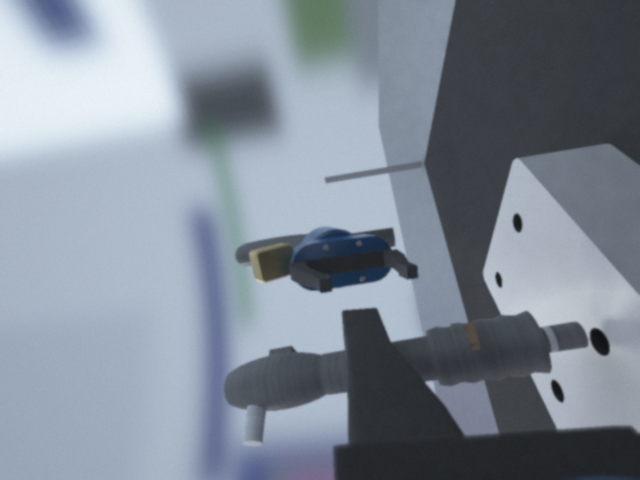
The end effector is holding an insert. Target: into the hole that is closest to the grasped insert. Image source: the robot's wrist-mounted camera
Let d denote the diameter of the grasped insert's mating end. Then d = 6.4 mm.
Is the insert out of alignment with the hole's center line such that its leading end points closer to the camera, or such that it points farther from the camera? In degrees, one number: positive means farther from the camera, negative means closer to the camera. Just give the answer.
-11

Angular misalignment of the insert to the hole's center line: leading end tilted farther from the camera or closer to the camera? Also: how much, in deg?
11 degrees closer

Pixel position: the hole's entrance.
(599, 341)

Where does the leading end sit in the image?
(581, 334)

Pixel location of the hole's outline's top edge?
(594, 327)

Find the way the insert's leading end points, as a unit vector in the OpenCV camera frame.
[0.93, -0.25, -0.26]

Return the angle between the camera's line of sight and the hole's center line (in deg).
59

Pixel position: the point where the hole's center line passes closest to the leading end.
(584, 343)

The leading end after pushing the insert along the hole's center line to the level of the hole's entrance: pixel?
(596, 332)
